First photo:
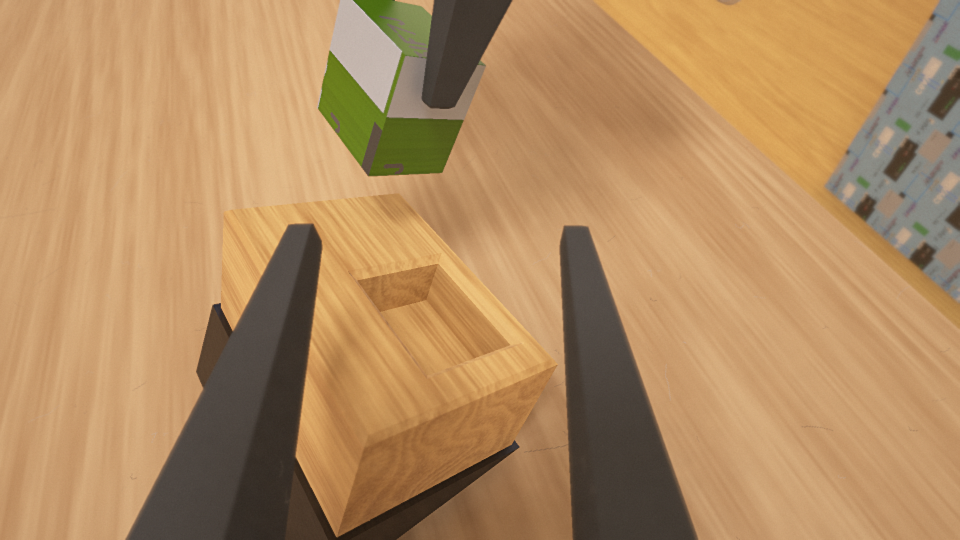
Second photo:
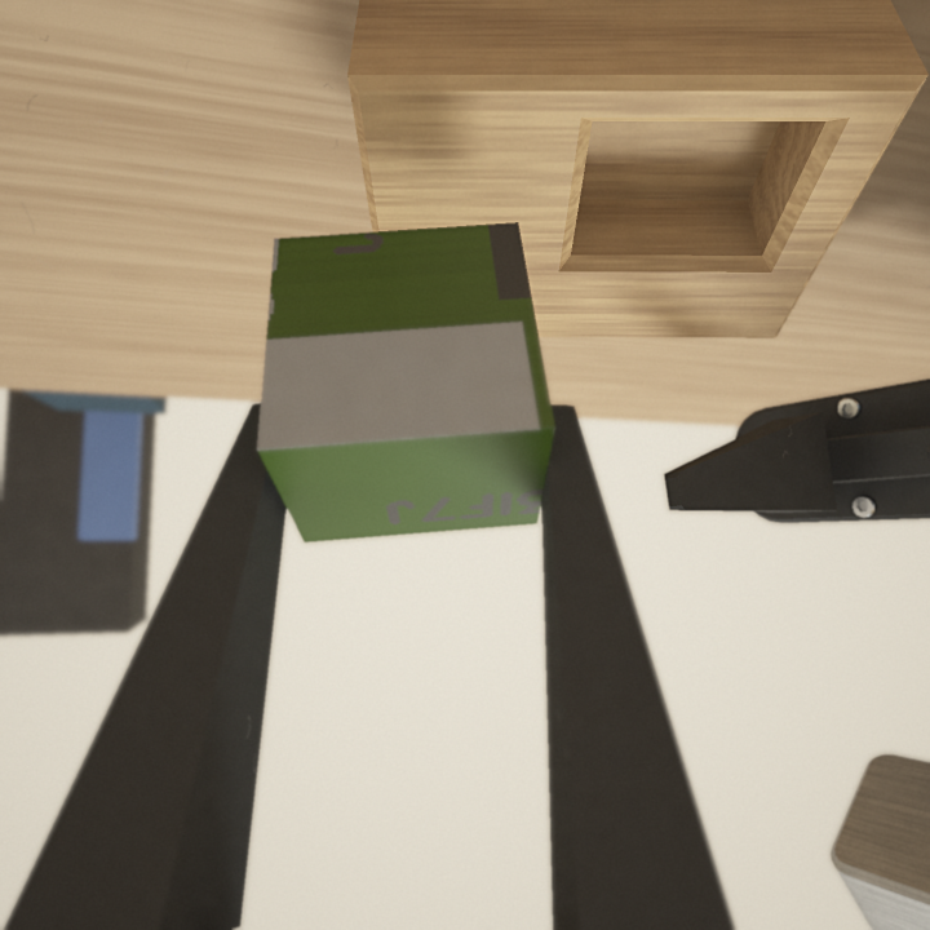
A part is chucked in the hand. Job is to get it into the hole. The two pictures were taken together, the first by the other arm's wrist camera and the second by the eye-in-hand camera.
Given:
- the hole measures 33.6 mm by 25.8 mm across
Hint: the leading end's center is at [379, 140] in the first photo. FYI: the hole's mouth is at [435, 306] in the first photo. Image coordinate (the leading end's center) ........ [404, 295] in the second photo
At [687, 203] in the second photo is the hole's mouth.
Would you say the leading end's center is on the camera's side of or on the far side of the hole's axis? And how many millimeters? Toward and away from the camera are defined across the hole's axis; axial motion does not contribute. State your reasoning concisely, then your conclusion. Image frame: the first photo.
The first photo: leading end at [379, 140], hole at [435, 306]
The second photo: leading end at [404, 295], hole at [687, 203]
Let g be the gap along the axis, d the offset away from the first photo's camera, and s the offset to the right in the first photo
s ≈ -25.2 mm
In the first photo it looks 37.9 mm out along the axis: 0.77 g + 0.64 d + 0.08 s = 37.9
In the second photo it looks 0.6 mm out along the axis: 0.68 g - 0.65 d - 0.34 s = 0.6
Solving: g = 22.3 mm, d = 35.6 mm
Final answer: 35.6 mm to the far side
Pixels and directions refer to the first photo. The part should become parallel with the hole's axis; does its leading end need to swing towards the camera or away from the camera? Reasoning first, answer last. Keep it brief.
Leading end at [379, 140]
30 mm back along its center line: [412, 34]
If it were straight, that would be at [403, 28]
The difference has a component of 2.0 px towards the camera
At about 1.1 px/mm, that's 2.0 / 1.1 = 1.8 mm
Its rear end leans asin(1.8 / 30) = 3° that way, so its leading end points away from the camera
Final answer: Towards
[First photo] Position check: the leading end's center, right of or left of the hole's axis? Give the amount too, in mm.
25.2 mm left
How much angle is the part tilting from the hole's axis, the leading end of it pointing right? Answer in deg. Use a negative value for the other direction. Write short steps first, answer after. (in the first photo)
Leading end at [379, 140]
30 mm back along its center line: [412, 34]
If it were straight, that would be at [403, 28]
The difference has a component of 10.5 px right
At about 4.27 px/mm, that's 10.5 / 4.27 = 2.5 mm
Its rear end leans asin(2.5 / 30) = 5° that way, so its leading end points left
Final answer: -5
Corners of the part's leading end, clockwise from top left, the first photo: [316, 108], [389, 111], [442, 173], [368, 177]
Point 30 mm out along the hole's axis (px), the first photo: [470, 207]
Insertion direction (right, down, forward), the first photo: [-0.30, 0.77, 0.57]
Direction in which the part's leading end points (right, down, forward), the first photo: [-0.37, 0.70, 0.60]
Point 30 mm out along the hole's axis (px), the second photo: [717, 353]
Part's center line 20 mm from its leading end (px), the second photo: [410, 411]
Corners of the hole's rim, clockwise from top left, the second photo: [593, 130], [829, 130], [764, 263], [571, 263]
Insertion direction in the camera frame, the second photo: [0.02, -0.87, 0.49]
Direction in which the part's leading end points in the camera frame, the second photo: [-0.08, -0.86, 0.51]
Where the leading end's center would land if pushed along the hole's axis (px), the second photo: [412, 186]
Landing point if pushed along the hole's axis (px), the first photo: [365, 209]
